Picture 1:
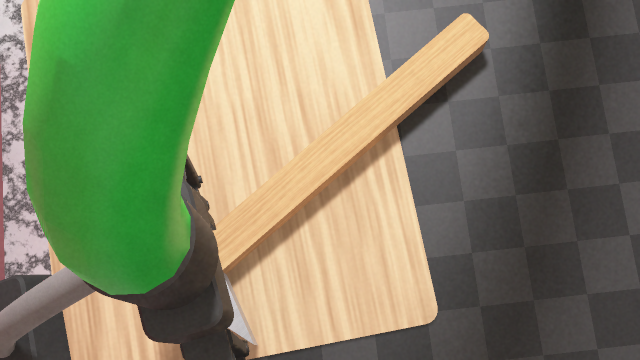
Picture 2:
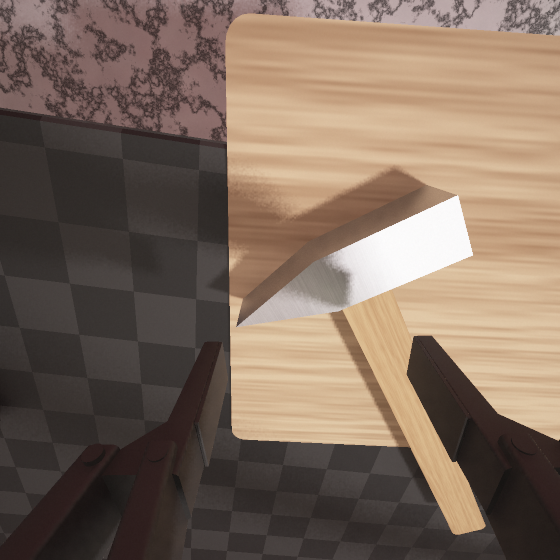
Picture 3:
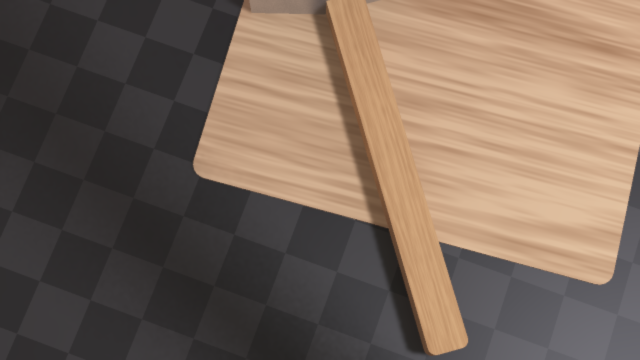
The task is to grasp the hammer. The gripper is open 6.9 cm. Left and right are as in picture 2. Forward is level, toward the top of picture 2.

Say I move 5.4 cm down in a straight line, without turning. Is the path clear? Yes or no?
No
